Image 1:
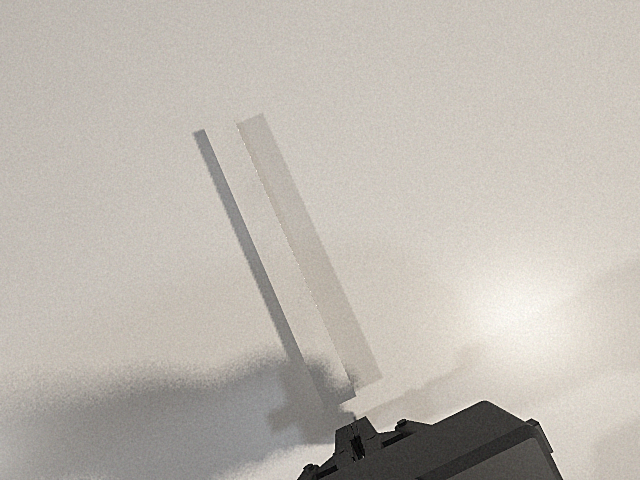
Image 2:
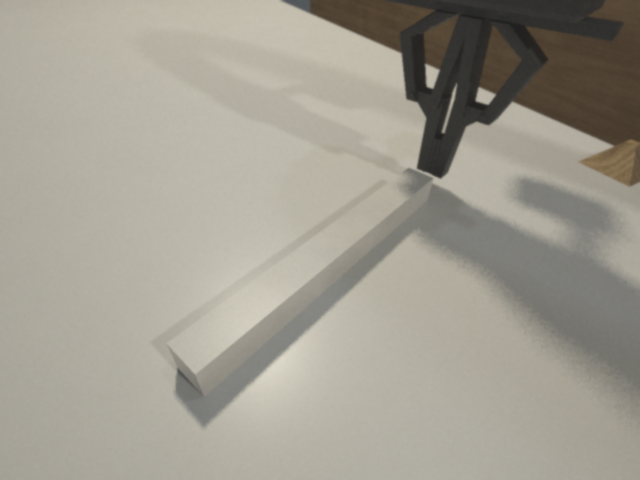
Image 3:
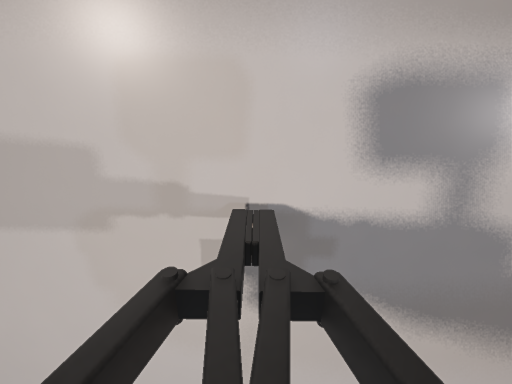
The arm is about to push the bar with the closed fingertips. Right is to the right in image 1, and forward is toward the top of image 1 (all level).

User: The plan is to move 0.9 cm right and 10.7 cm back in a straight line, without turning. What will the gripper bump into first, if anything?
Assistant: Nothing
